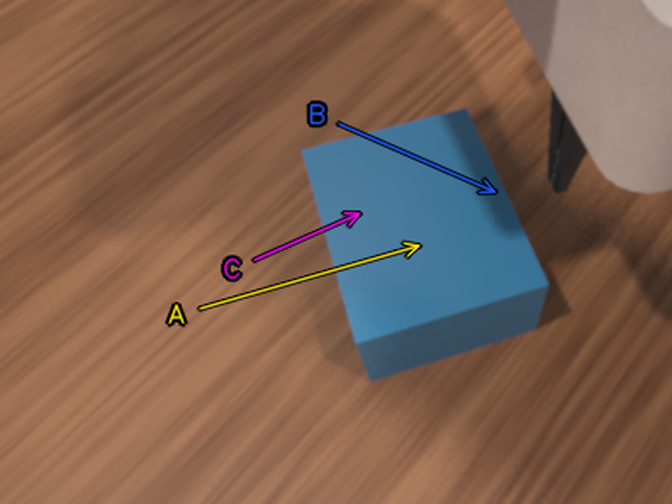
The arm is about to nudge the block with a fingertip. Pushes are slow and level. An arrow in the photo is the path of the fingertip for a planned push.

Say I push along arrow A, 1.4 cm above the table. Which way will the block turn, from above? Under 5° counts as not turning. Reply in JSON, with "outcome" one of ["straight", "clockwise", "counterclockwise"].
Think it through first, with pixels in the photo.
The push goes from (199, 308) to (418, 246).
In the photo, it goes mostly right.
The center of mass is at (419, 241).
The push's line passes through the center of mass.
Pushing right, through the center of mass, slides it with almost no turn.
Answer: {"outcome": "straight"}
